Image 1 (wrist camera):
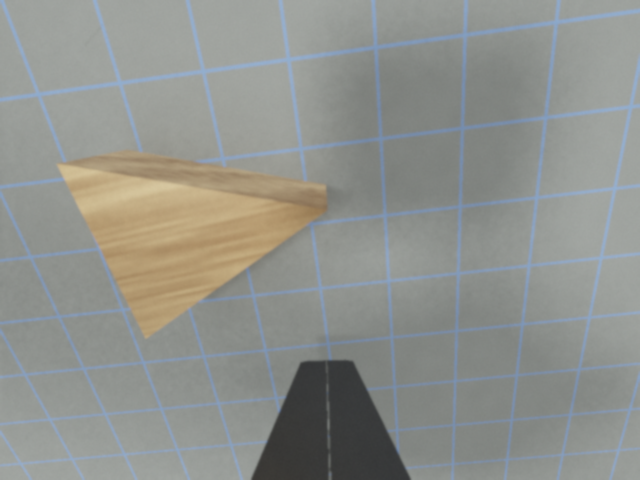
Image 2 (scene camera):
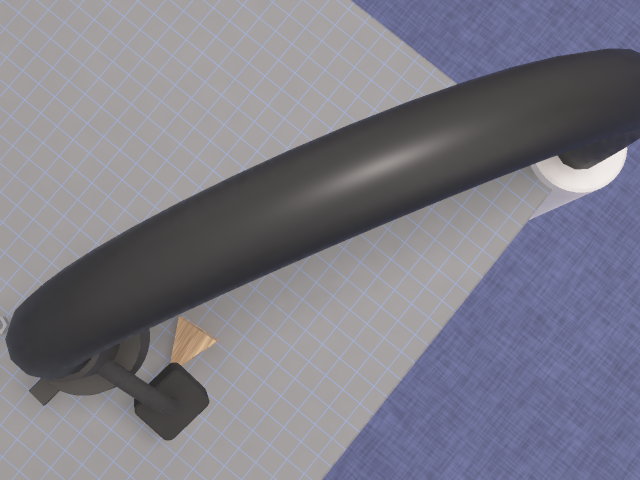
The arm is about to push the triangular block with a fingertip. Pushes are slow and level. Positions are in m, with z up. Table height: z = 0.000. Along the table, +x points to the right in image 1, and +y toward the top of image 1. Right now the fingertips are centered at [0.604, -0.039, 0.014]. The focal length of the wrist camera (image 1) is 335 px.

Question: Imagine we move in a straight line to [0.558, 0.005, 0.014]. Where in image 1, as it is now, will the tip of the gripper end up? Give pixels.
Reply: [134, 223]

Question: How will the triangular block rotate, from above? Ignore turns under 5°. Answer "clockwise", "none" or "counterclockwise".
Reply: clockwise

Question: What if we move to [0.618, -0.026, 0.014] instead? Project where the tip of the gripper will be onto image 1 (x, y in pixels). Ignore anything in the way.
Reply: [378, 335]
